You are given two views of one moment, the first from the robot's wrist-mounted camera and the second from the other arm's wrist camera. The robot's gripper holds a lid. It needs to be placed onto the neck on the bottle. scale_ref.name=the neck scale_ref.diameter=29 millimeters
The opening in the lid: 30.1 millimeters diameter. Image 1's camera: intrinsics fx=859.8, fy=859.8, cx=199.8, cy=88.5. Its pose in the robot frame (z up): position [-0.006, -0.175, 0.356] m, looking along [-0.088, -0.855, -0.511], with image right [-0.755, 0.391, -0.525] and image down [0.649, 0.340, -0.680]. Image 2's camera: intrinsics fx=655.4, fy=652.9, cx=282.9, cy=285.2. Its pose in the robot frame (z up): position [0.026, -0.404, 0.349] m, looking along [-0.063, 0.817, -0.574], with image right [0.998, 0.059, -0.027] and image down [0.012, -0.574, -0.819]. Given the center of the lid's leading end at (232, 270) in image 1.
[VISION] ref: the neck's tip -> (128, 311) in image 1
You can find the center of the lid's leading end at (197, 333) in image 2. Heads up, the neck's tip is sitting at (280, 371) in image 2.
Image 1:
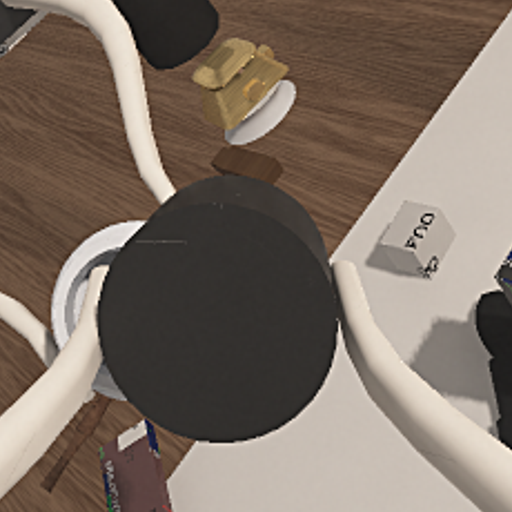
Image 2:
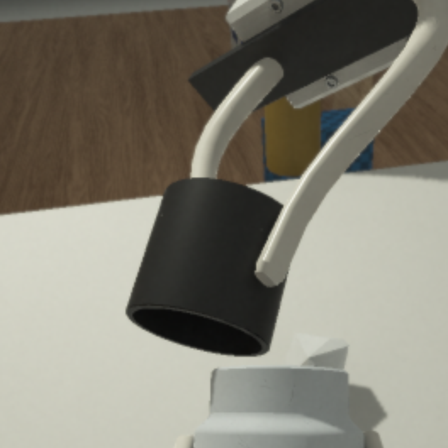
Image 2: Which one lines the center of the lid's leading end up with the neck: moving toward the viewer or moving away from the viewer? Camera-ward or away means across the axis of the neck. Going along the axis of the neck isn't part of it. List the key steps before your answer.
Leading end at (197, 333), neck at (280, 371)
Gap along the axis ≈ 9.0 mm
Pushed straight on, it lands at (195, 373)
Its miss has a component of 3.6 px away from the viewer
Scale that way ≈ 0.37 px/mm
Offset = 3.6 / 0.37 = 9.7 mm
Final answer: toward
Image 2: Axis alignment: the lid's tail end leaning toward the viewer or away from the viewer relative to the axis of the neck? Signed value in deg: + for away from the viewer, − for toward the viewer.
+7
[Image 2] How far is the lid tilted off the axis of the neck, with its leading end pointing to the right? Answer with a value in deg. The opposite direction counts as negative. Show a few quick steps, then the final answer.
Leading end at (197, 333)
30 mm back along its center line: (230, 217)
If it were straight, that would be at (202, 207)
The difference has a component of 27.3 px to the right
At about 4.2 px/mm, that's 27.3 / 4.2 = 6.5 mm
Its tail end leans asin(6.5 / 30) = 13° that way, so its leading end points to the left
Final answer: -13
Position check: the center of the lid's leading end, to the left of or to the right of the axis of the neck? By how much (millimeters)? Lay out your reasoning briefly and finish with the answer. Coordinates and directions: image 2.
Leading end at (197, 333), neck at (280, 371)
Gap along the axis ≈ 9.0 mm
Pushed straight on, it lands at (195, 373)
Its miss has a component of 84.0 px to the left
Scale that way ≈ 4.61 px/mm
Offset = 84.0 / 4.61 = 18.2 mm
Final answer: left, 18.2 mm
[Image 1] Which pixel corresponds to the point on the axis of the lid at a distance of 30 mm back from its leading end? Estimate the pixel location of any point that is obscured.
(216, 321)
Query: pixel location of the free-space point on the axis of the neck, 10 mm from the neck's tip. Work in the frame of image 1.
(120, 313)
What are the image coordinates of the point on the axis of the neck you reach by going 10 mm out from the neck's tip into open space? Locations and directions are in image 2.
(280, 324)
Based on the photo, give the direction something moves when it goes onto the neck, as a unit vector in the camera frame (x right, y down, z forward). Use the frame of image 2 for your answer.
[-0.01, 0.98, -0.21]
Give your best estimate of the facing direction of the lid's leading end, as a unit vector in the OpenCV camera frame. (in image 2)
[-0.22, 0.91, -0.34]
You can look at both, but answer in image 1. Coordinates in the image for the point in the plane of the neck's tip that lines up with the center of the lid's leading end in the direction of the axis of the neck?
(233, 271)
